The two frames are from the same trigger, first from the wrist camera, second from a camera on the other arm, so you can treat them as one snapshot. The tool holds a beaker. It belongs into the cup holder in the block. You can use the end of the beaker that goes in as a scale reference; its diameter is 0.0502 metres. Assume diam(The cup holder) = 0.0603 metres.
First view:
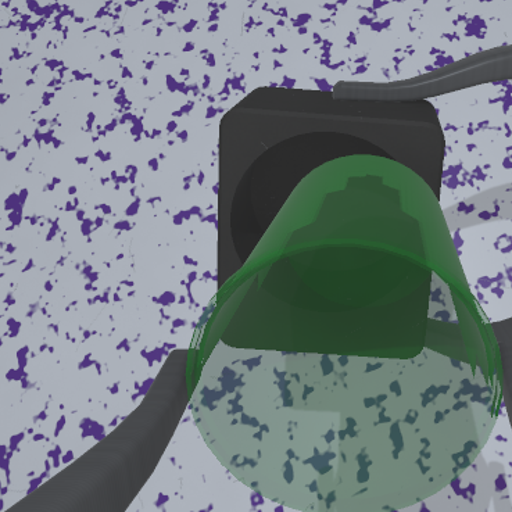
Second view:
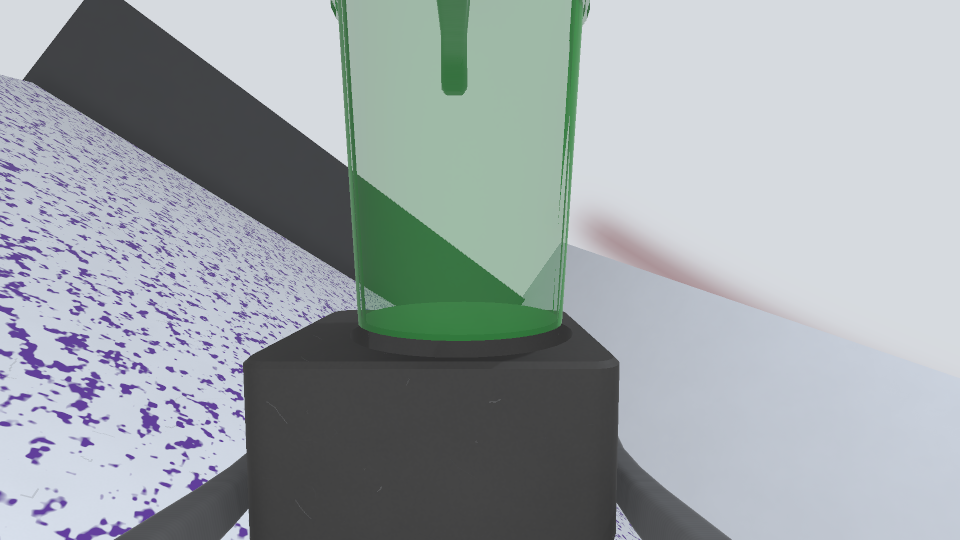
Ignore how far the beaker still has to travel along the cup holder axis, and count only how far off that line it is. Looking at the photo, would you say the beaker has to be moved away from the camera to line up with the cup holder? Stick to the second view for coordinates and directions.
Yes
